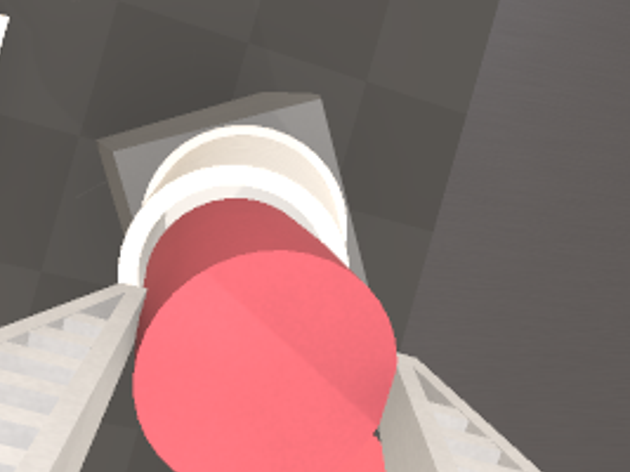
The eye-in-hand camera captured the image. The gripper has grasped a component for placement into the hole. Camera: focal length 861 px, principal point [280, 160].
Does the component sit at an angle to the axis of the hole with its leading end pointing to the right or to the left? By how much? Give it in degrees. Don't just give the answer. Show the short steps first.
Leading end at [232, 281]
30 mm back along its center line: [262, 361]
If it were straight, that would be at [219, 350]
The difference has a component of 45.1 px to the right
At about 7.23 px/mm, that's 45.1 / 7.23 = 6.2 mm
Its tail end leans asin(6.2 / 30) = 12° that way, so its leading end points to the left
So: 12 degrees left
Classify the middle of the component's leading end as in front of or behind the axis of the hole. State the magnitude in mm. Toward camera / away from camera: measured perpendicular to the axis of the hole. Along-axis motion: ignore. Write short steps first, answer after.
Leading end at [232, 281], hole at [233, 279]
Gap along the axis ≈ 6.4 mm
Pushed straight in, it lands at [234, 270]
Its miss has a component of 8.5 px toward the viewer
Scale that way ≈ 5.35 px/mm
Offset = 8.5 / 5.35 = 1.6 mm
So: 1.6 mm in front
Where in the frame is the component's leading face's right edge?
[315, 291]
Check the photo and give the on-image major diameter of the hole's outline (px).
192
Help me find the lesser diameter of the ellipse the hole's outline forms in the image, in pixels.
183
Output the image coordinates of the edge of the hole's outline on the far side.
[216, 367]
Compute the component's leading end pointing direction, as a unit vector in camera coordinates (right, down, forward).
[-0.19, -0.23, 0.95]
